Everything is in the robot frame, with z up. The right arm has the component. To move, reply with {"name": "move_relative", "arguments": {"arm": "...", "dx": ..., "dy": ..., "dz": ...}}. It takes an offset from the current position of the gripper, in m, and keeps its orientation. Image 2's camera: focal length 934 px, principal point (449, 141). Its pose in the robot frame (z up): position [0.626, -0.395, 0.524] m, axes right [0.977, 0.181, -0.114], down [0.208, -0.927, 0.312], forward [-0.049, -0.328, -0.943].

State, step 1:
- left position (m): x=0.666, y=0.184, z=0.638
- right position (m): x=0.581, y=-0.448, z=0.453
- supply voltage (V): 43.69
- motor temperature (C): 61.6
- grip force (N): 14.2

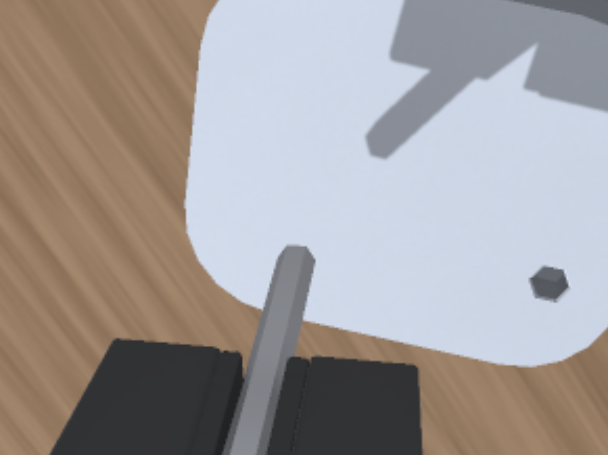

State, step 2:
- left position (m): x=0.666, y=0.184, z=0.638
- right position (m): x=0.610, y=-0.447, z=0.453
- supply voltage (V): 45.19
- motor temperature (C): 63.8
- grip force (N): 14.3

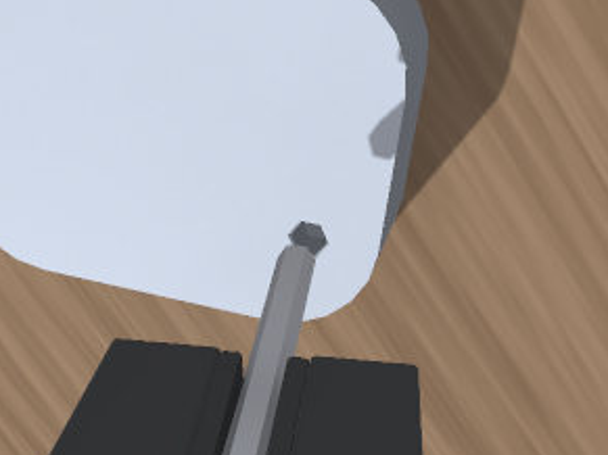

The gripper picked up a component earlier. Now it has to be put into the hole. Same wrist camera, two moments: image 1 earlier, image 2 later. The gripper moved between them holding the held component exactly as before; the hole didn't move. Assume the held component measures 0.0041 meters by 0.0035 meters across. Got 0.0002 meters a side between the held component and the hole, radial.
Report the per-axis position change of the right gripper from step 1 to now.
x=0.029, y=0.001, z=0.000
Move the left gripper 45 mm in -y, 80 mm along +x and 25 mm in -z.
{"name": "move_relative", "arguments": {"arm": "left", "dx": 0.080, "dy": -0.045, "dz": -0.025}}
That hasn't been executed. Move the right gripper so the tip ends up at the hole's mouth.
{"name": "move_relative", "arguments": {"arm": "right", "dx": -0.001, "dy": -0.003, "dz": -0.010}}
